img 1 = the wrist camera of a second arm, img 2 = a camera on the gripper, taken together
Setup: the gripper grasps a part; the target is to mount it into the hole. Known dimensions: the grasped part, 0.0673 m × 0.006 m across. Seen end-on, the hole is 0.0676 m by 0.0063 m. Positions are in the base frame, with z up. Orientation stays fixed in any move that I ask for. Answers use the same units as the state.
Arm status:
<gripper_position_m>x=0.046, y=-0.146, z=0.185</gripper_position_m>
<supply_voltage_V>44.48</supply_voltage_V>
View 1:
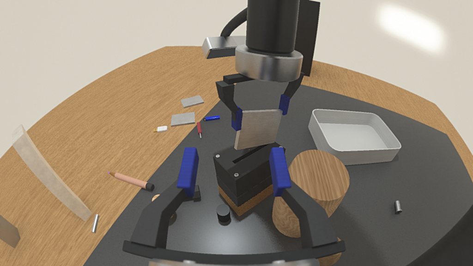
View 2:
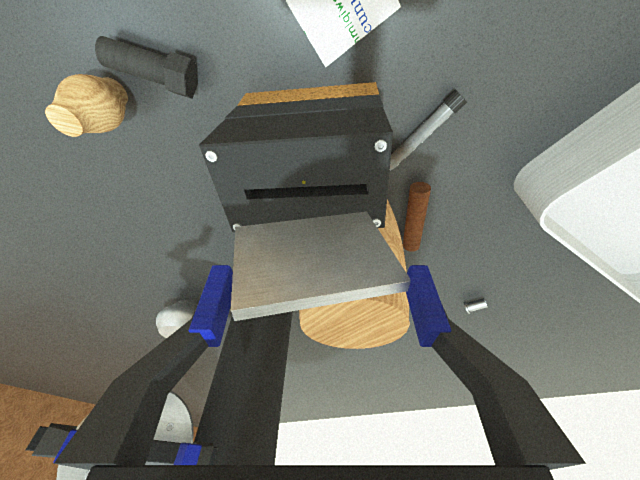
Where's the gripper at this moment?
x=0.046, y=-0.146, z=0.185
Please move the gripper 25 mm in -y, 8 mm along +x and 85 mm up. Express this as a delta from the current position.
x=0.008, y=-0.025, z=0.085
